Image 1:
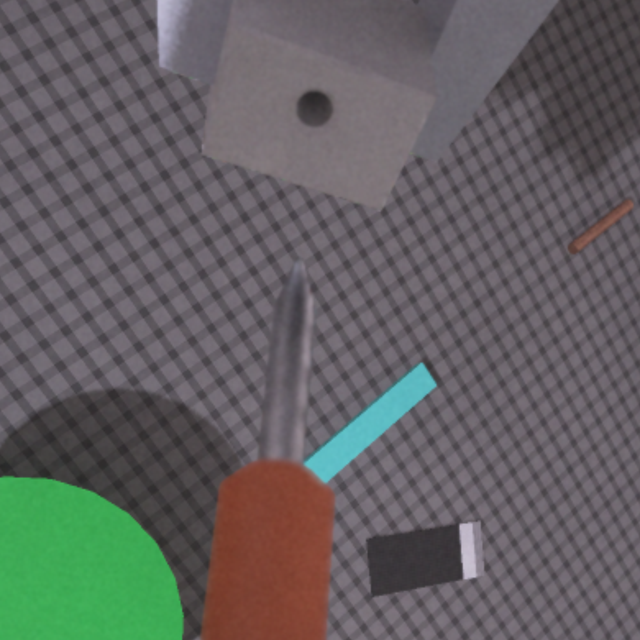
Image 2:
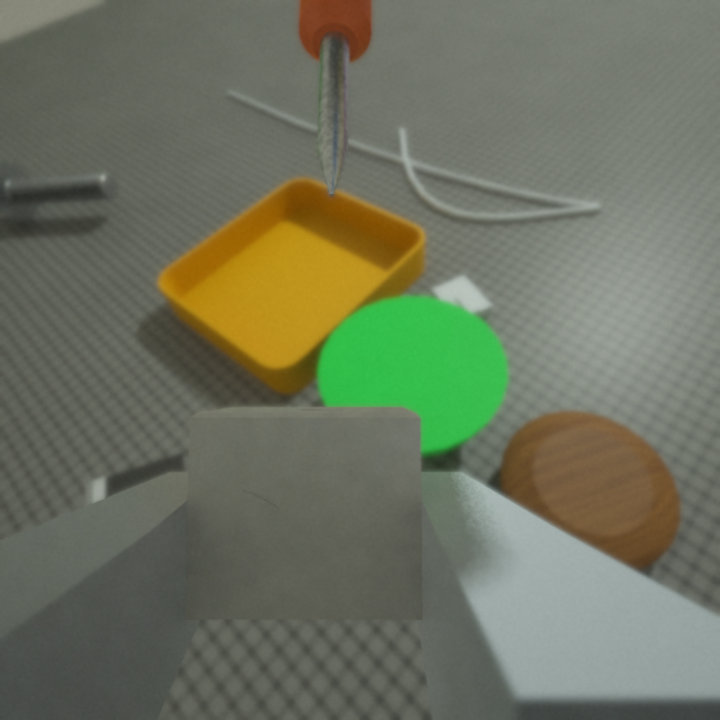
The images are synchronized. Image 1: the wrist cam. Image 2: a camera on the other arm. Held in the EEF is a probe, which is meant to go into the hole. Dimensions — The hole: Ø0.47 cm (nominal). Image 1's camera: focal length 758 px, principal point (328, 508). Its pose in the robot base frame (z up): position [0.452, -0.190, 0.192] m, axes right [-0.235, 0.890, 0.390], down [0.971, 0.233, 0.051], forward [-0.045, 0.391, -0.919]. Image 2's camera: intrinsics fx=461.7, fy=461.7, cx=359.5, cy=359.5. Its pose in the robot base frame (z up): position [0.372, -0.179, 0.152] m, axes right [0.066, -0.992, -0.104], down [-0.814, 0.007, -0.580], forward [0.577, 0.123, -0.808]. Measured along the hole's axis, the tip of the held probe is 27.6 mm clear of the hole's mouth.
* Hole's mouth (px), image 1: (314, 113)
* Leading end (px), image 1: (299, 258)
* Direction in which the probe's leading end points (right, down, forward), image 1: [0.06, -0.93, 0.36]
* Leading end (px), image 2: (331, 195)
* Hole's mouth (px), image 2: (317, 409)
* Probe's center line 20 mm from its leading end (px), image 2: (334, 71)
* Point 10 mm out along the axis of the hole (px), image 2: (318, 330)
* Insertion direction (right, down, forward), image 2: [0.00, 1.00, -0.06]
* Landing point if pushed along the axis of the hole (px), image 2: (330, 409)
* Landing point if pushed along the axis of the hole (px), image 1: (302, 108)

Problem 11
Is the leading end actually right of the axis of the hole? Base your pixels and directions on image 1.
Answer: No

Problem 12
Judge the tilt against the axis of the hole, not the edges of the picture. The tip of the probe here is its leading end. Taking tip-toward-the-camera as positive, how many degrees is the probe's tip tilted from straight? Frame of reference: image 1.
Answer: 11.0 degrees

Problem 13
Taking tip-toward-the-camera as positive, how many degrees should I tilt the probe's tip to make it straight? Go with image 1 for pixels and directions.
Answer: -11.0 degrees

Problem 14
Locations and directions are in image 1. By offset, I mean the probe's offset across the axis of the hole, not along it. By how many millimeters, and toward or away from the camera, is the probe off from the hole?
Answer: 0.6 mm toward the camera.

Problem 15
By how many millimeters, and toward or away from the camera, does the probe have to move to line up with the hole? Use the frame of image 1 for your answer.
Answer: 0.6 mm away from the camera.

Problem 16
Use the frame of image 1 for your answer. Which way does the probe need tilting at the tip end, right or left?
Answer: Left

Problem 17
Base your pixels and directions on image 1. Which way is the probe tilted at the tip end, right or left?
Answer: Right

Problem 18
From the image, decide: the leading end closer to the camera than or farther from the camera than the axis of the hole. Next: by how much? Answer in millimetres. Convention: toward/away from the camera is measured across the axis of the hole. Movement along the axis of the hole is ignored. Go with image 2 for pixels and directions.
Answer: 0.2 mm closer
